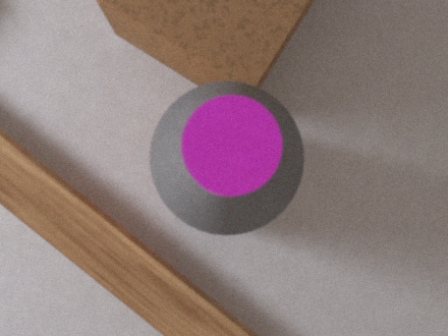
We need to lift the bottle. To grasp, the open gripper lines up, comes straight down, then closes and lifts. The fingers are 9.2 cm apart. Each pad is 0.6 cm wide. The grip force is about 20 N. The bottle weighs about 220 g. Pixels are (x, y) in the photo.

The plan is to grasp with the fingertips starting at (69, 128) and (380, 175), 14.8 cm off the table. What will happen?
It's held firmly, and lifts cleanly.
